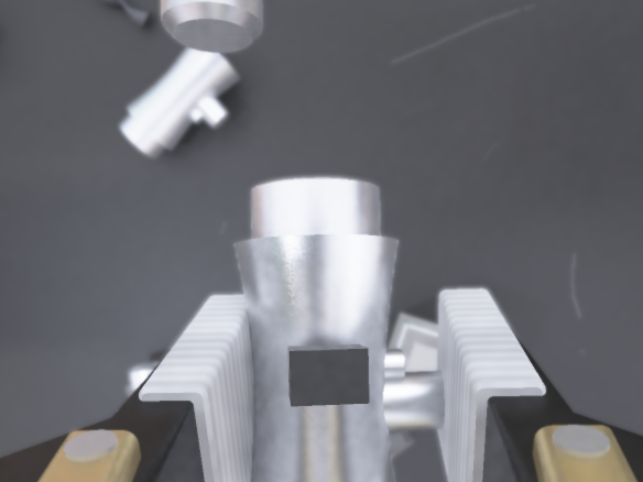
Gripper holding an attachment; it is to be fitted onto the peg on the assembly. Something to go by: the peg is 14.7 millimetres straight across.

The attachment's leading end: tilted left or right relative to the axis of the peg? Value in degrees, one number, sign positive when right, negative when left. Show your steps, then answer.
Leading end at (315, 189)
30 mm back along its center line: (320, 385)
If it were straight, that would be at (316, 385)
The difference has a component of 4.0 px right
At about 6.41 px/mm, that's 4.0 / 6.41 = 0.6 mm
Its back end leans asin(0.6 / 30) = 1° that way, so its leading end points left
Answer: -1
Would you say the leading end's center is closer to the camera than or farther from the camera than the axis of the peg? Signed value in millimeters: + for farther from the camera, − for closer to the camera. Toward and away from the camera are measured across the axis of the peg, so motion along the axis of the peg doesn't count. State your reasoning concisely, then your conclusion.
Leading end at (315, 189), peg at (212, 37)
Gap along the axis ≈ 22.0 mm
Pushed straight on, it lands at (314, 42)
Its miss has a component of 1.0 px farther from the camera
Scale that way ≈ 2.91 px/mm
Offset = 1.0 / 2.91 = 0.3 mm
Answer: 0.3
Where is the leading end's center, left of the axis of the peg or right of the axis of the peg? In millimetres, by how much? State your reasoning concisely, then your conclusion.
Leading end at (315, 189), peg at (212, 37)
Gap along the axis ≈ 22.0 mm
Pushed straight on, it lands at (314, 42)
Its miss has a component of 101.3 px right
Scale that way ≈ 6.76 px/mm
Offset = 101.3 / 6.76 = 15.0 mm
Answer: 15.0 mm right
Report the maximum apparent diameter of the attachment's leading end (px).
129
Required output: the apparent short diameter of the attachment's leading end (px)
23
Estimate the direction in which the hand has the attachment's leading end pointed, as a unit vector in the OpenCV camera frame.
[-0.02, -1.00, -0.07]
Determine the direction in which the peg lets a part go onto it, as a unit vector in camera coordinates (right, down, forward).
[0.00, -1.00, -0.06]
